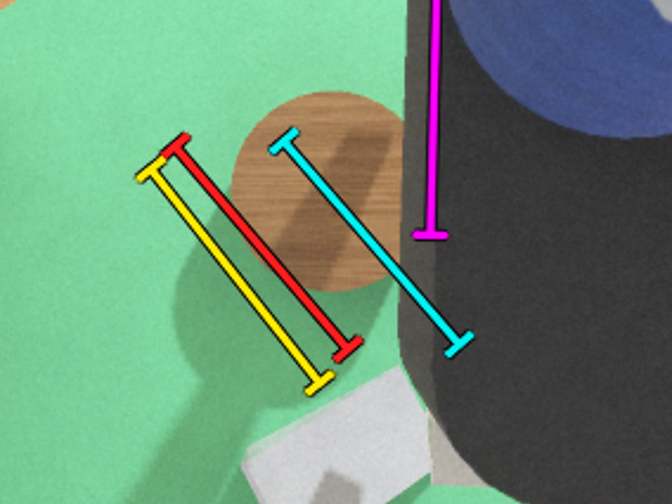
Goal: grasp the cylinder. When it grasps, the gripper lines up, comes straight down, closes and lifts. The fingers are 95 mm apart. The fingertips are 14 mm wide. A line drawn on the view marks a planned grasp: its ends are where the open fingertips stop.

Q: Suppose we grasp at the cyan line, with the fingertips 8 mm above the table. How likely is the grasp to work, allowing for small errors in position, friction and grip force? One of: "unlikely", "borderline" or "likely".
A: unlikely
